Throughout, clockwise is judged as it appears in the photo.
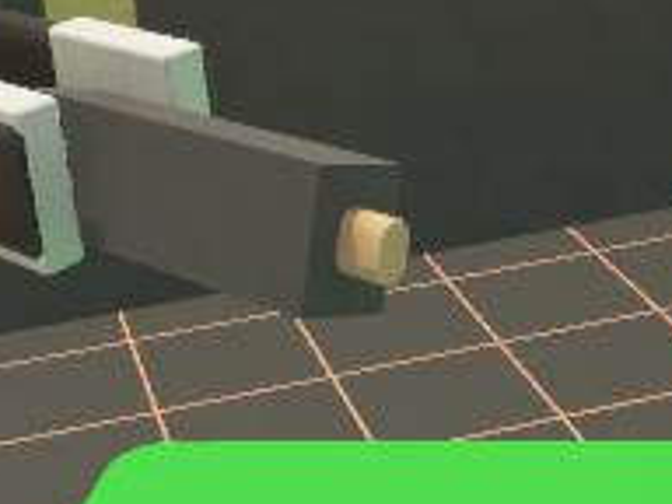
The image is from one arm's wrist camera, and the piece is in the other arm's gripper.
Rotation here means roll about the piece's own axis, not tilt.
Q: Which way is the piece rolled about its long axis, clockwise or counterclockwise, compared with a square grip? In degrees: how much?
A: 20 deg clockwise
